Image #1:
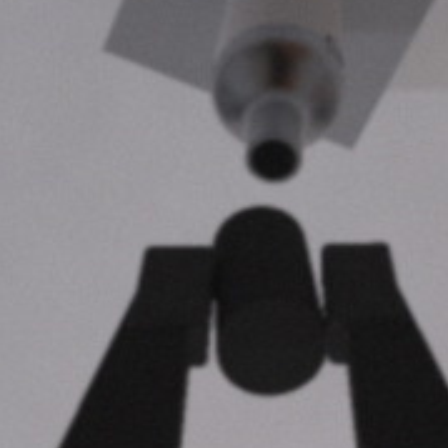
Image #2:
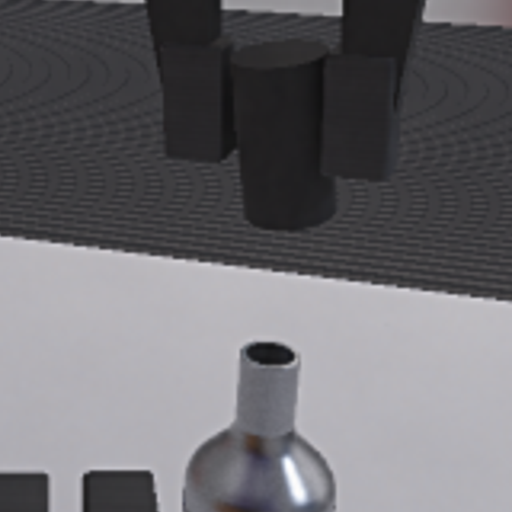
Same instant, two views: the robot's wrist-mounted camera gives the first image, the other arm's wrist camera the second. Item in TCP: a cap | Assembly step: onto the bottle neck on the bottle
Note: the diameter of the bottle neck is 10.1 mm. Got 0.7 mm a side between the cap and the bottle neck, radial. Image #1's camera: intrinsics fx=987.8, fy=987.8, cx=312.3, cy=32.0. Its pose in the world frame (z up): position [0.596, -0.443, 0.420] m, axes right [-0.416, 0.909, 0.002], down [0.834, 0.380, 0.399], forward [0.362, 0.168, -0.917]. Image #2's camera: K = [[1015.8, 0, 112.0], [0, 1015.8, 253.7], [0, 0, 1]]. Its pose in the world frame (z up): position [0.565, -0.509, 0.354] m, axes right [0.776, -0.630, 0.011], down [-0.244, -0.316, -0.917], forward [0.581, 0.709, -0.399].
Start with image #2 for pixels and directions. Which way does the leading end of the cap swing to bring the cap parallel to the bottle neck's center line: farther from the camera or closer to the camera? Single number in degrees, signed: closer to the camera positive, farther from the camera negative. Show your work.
If it were straight, the cap would be seen about 69° from end-on
It's seen about 65° from end-on
Its rear end leans 69 - 65 = 4° closer to the camera, so its leading end points farther from the camera
=> 4
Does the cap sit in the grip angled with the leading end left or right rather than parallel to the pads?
right
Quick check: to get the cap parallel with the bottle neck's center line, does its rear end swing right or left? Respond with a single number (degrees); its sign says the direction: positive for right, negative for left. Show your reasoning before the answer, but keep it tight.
Leading end at (290, 212)
20 mm back along its center line: (281, 87)
If it were straight, that would be at (301, 84)
The difference has a component of 19.3 px left
At about 6.94 px/mm, that's 19.3 / 6.94 = 2.8 mm
Its rear end leans asin(2.8 / 20) = 8° that way, so its leading end points right
=> 8
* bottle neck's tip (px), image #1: (273, 159)
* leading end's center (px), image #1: (259, 247)
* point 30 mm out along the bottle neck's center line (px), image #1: (266, 266)
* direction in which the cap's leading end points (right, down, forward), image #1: [-0.12, -0.30, 0.95]
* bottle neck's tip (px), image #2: (270, 353)
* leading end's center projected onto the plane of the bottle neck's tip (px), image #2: (277, 355)
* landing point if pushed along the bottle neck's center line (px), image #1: (266, 159)
